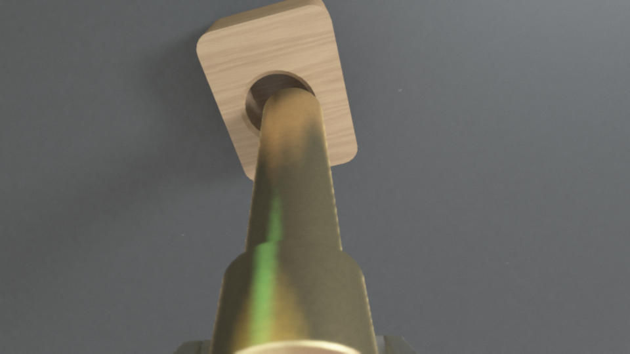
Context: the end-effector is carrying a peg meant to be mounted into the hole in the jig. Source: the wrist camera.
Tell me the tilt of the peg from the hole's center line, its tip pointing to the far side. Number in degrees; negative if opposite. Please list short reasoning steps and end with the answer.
Tip at (292, 115)
50 mm back along its center line: (293, 187)
If it were straight, that would be at (293, 177)
The difference has a component of 10.5 px to the far side
At about 2.61 px/mm, that's 10.5 / 2.61 = 4.0 mm
Its rear end leans asin(4.0 / 50) = 5° that way, so its tip points to the near side
Final answer: -5
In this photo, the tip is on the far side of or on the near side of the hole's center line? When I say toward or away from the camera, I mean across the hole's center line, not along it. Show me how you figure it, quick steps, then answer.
Tip at (292, 115), hole at (279, 108)
Gap along the axis ≈ 1.2 mm
Pushed straight in, it lands at (292, 114)
Its miss has a component of 5.4 px to the far side
Scale that way ≈ 2.18 px/mm
Offset = 5.4 / 2.18 = 2.5 mm
Final answer: far side
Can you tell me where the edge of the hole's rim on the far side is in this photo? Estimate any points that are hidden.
(278, 139)
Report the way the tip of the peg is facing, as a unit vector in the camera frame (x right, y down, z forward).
[-0.05, -0.60, 0.80]
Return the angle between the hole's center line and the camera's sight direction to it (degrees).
22
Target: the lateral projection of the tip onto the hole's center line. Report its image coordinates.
(278, 109)
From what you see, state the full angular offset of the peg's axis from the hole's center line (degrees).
5
